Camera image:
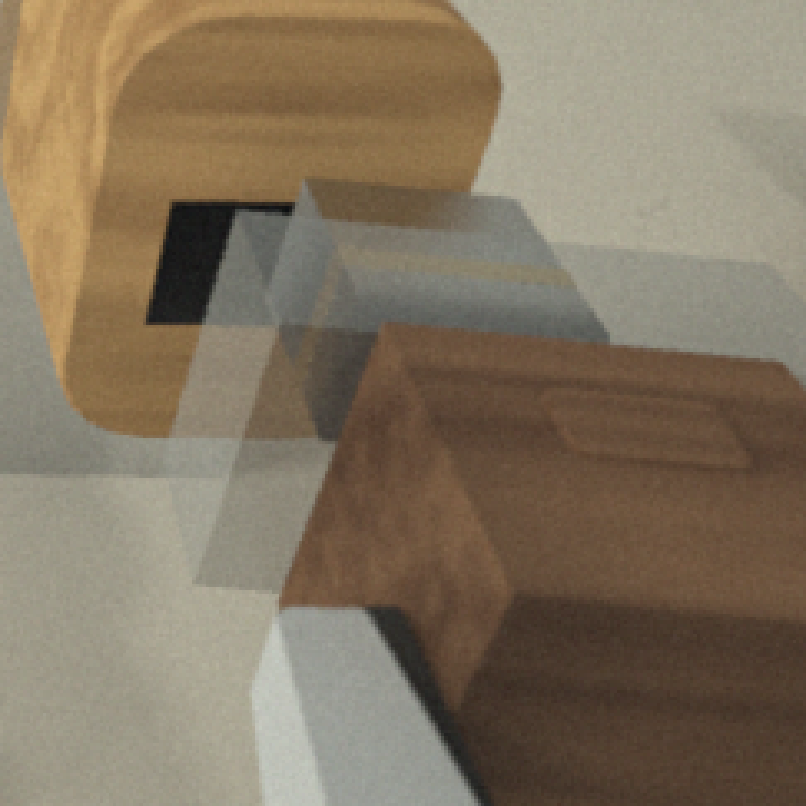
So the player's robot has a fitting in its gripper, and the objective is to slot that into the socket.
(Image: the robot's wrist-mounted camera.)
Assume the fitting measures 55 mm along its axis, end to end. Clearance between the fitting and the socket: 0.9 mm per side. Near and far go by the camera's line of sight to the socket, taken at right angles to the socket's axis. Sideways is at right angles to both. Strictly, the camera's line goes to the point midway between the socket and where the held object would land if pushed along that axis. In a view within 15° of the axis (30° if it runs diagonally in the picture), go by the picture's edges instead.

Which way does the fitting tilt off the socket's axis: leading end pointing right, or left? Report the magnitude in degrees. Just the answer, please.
3° right
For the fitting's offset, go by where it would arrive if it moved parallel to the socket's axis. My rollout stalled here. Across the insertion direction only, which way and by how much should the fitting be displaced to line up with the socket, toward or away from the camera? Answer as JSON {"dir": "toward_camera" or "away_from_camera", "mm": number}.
{"dir": "away_from_camera", "mm": 1.9}
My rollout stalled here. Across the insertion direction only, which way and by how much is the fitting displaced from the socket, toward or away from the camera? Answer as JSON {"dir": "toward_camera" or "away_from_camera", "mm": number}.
{"dir": "toward_camera", "mm": 1.9}
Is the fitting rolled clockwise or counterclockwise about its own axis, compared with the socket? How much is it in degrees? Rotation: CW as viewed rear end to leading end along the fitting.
3° clockwise
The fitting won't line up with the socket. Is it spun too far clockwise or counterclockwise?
It's spun 3° too far clockwise.
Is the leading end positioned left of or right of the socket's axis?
right
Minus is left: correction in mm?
-10.0 mm
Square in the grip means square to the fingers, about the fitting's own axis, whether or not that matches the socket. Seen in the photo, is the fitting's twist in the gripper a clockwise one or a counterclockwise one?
It's a clockwise twist.
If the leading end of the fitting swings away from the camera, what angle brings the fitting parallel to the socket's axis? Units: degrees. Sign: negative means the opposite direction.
-3
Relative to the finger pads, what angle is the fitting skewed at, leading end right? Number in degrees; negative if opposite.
4
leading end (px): (385, 244)
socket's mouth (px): (263, 266)
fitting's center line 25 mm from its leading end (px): (482, 431)
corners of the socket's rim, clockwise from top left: (171, 199), (388, 204), (349, 328), (144, 324)
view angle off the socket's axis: 39°
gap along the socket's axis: 6.9 mm
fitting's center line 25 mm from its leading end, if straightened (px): (505, 436)
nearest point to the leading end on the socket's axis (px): (285, 310)
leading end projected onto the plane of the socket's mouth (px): (358, 201)
